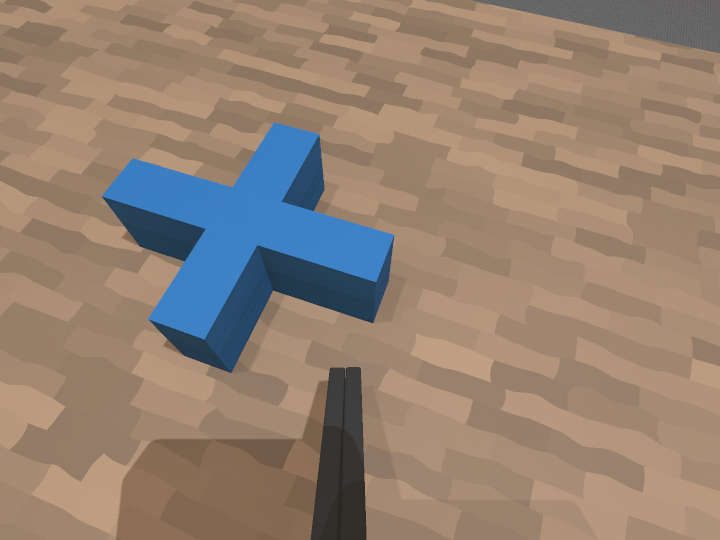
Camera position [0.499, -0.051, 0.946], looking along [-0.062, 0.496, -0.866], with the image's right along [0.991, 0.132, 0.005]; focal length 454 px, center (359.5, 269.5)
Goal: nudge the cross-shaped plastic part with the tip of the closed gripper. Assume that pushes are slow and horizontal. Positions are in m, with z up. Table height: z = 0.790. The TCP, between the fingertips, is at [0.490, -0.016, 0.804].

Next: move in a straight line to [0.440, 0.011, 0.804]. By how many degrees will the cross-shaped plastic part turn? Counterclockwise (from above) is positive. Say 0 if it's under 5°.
-19

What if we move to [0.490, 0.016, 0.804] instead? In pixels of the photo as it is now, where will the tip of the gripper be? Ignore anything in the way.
[359, 305]

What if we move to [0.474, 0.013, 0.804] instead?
[311, 308]
